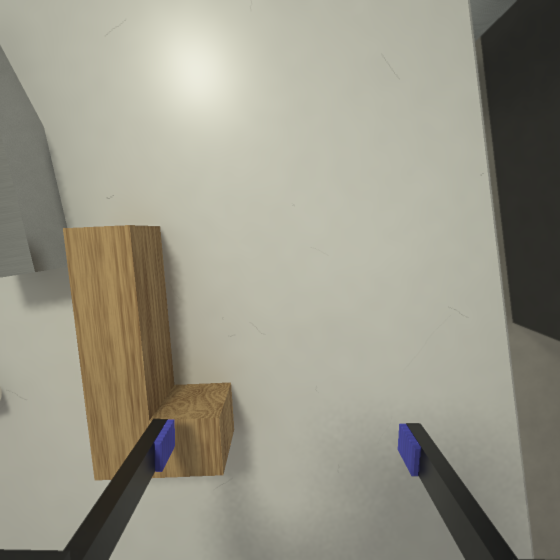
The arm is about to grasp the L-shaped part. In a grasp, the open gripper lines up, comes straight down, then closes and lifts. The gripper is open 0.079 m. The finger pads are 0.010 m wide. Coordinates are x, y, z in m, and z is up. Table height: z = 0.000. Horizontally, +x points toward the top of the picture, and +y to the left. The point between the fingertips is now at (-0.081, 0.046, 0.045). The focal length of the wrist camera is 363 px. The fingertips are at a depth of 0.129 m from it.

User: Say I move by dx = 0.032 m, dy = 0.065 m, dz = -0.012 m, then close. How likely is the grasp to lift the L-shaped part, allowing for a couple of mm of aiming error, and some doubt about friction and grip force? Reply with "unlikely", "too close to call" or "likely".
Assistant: too close to call

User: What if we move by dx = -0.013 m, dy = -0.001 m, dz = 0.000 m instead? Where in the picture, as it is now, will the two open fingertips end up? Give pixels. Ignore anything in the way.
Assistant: (178, 467) and (398, 470)

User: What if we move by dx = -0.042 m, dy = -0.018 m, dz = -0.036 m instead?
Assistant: (239, 473) and (408, 476)
